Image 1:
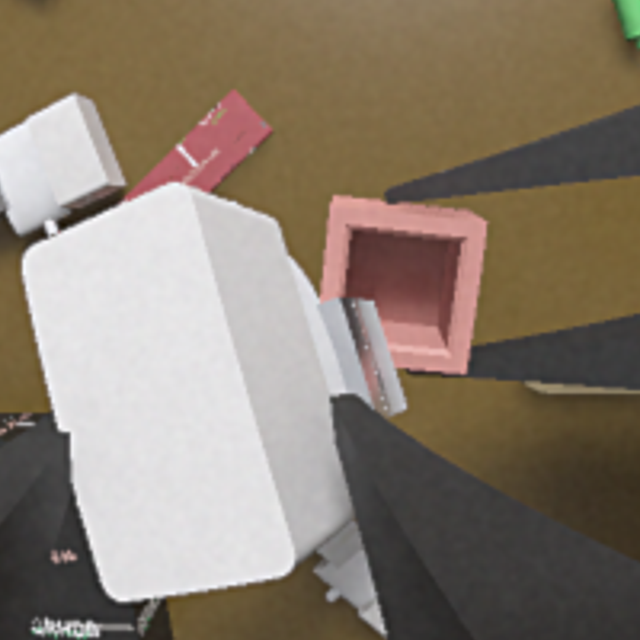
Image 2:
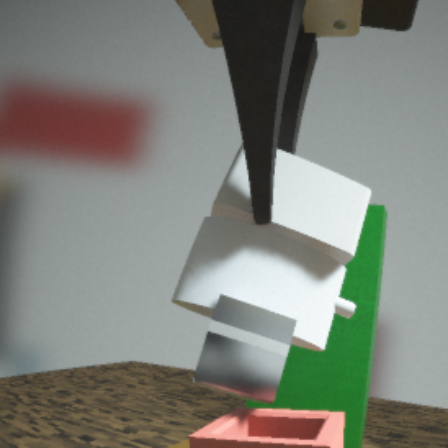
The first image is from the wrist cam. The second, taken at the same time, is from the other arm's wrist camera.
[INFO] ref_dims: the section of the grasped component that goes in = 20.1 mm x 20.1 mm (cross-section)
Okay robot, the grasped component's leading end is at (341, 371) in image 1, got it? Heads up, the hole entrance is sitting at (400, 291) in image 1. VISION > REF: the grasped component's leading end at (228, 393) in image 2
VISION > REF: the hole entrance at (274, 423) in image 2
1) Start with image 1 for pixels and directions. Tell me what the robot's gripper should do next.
Tilt the grasped component's tail end 16° to the right and 14° toward the bottom of the picture, pivoting on its tip. Twist it 27° clockwise, as seen from its tail end. Shift the grasped component 10.7 mm to the right and 14.0 mm toward the top of the picture. Then push it straight in.

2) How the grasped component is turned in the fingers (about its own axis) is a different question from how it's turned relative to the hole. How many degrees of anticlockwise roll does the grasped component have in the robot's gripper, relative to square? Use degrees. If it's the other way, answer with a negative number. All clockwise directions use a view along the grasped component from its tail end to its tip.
15
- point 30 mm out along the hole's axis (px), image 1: (411, 333)
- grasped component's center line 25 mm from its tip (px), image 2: (256, 303)
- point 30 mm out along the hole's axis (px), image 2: (274, 290)
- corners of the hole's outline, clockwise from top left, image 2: (215, 432), (247, 411), (326, 415), (311, 438)
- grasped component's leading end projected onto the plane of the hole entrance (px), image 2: (229, 411)
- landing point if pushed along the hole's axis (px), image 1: (341, 363)
